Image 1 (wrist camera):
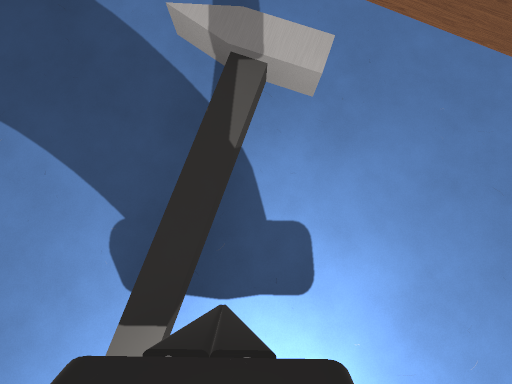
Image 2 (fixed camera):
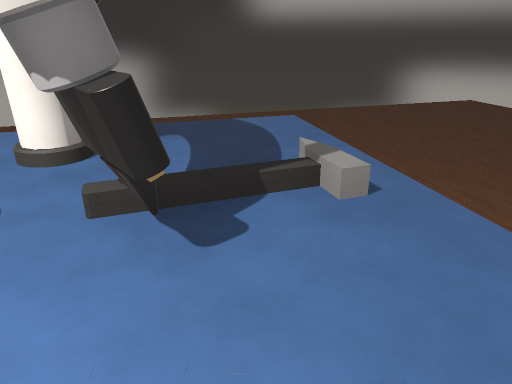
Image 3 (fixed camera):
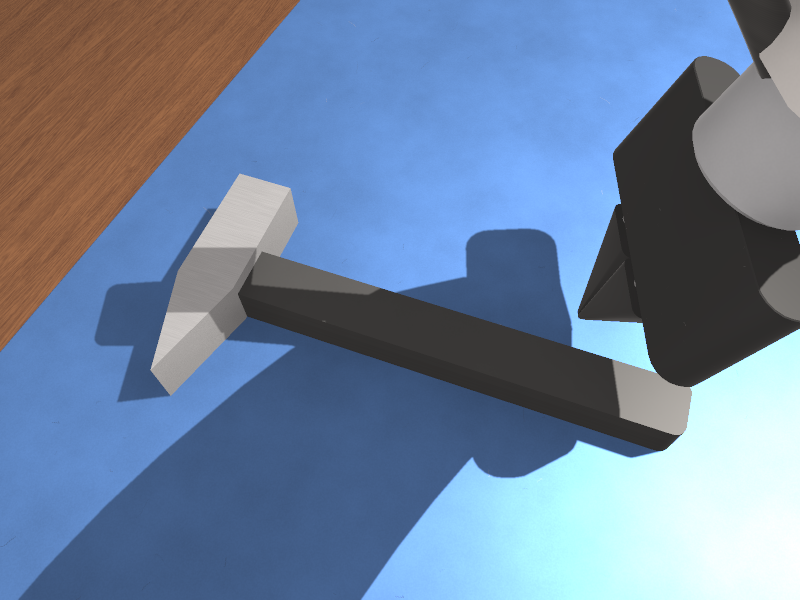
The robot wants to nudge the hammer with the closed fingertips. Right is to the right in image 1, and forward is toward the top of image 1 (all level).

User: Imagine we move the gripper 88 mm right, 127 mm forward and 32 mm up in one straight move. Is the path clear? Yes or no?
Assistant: Yes

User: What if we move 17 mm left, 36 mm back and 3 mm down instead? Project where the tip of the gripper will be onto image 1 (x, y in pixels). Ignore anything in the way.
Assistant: [195, 366]

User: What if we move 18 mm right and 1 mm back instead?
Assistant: [251, 309]

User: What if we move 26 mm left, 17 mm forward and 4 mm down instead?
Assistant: [185, 278]
